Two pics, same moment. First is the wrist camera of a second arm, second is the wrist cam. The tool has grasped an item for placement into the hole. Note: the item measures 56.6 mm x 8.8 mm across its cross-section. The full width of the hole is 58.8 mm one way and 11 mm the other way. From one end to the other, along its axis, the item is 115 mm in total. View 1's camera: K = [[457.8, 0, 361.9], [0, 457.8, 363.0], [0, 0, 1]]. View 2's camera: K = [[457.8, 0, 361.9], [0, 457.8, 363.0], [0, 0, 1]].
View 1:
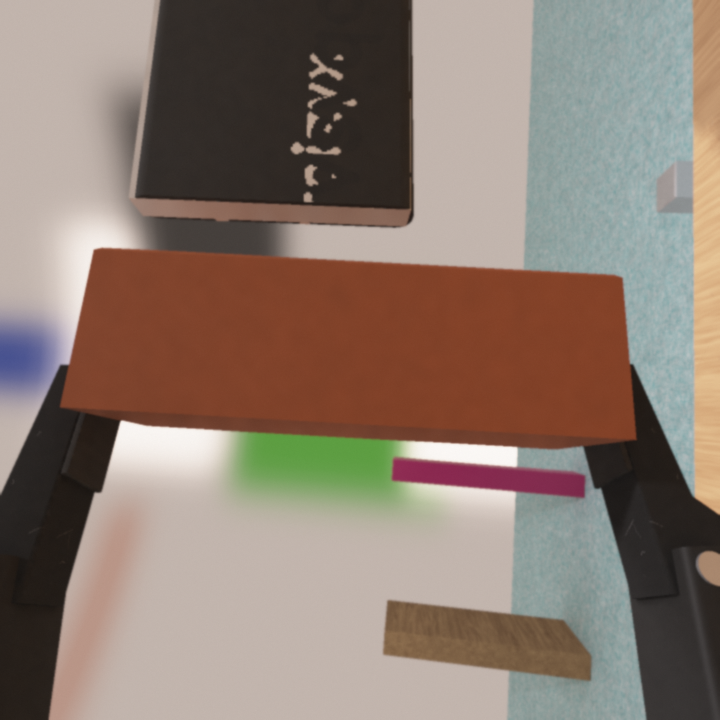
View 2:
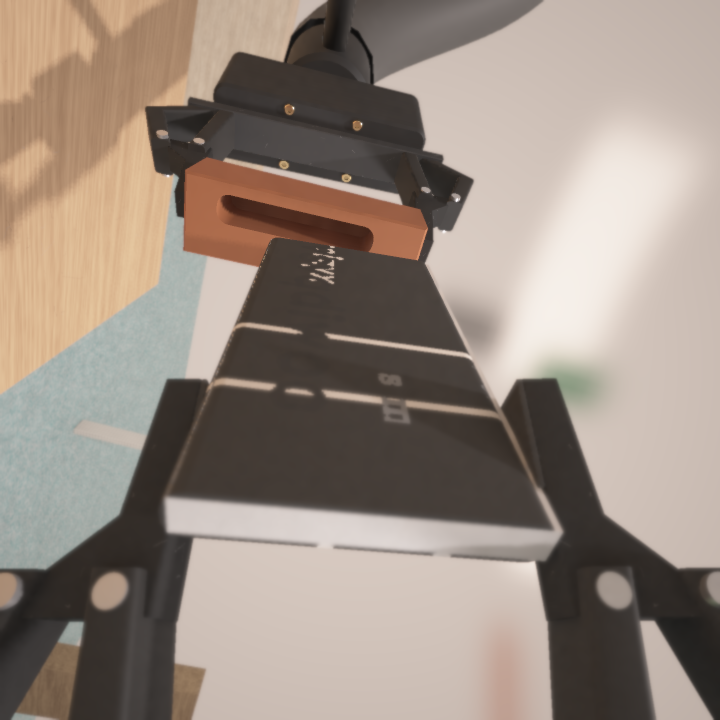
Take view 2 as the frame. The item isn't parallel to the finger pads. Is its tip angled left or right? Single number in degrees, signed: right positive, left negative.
-3
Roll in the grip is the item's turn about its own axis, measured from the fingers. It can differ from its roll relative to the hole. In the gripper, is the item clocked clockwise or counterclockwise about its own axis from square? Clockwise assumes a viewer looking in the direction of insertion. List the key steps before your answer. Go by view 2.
Across its tip, its midline runs from [268, 248] to [425, 273]
Square in the fingers, that would run from [268, 262] to [428, 259]
So it's rolled about 10° clockwise
So: clockwise
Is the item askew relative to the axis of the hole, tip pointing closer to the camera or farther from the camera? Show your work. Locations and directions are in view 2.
If it were straight, the item would be seen about 20° from end-on
It's seen about 19° from end-on
Its back end leans 20 - 19 = 1° closer to the camera, so its tip points farther from the camera
So: farther
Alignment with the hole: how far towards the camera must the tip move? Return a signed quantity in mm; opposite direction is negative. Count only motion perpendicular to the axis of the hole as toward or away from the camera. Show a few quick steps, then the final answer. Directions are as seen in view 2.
View 2: tip at [348, 261], hole at [296, 225]
View 1: tip at [276, 212], hole at [375, 283]
Let g be the gap along the axis, d the offset away from view 2's camera, and s the offset to the right in view 2
s ≈ 21.2 mm
In view 2 it looks 3.3 mm out along the axis: 0.31 g + 0.93 d - 0.18 s = 3.3
In view 1 it looks 13.4 mm out along the axis: 0.92 g - 0.4 d - 0.01 s = 13.4
Solving: g = 15.8 mm, d = 2.4 mm
So: 2.4
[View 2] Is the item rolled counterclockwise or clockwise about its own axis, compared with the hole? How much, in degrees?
counterclockwise, 3°
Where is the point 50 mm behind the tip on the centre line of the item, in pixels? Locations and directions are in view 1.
[288, 12]
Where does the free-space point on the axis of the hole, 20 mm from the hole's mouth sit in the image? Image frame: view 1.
[380, 191]
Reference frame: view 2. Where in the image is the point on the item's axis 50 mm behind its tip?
[353, 324]
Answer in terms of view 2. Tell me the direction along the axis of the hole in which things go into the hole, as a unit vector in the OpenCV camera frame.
[0.00, -0.54, 0.84]
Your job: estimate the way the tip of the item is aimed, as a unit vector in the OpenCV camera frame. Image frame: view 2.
[-0.05, -0.52, 0.85]
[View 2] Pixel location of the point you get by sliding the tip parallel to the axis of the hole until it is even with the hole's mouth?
[349, 246]
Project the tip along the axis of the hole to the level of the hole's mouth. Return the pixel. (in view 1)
[268, 284]
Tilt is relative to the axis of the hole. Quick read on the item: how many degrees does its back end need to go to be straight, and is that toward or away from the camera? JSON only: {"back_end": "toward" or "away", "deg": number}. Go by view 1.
{"back_end": "away", "deg": 2}
